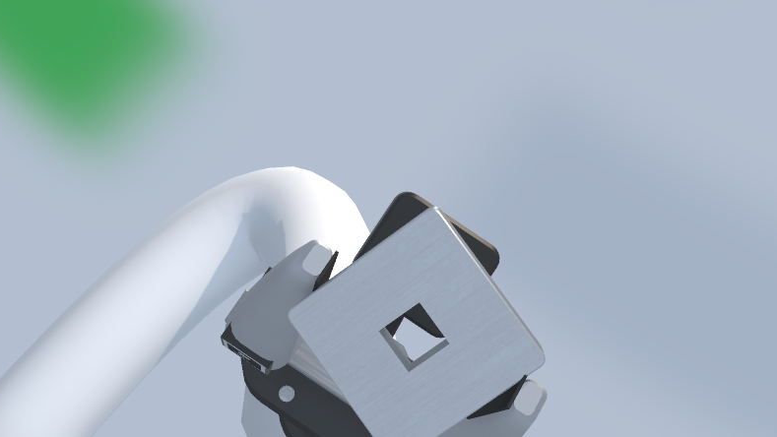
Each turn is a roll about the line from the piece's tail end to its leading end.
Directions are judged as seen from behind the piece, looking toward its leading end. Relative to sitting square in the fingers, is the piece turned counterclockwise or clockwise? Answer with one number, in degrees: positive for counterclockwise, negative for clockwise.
21
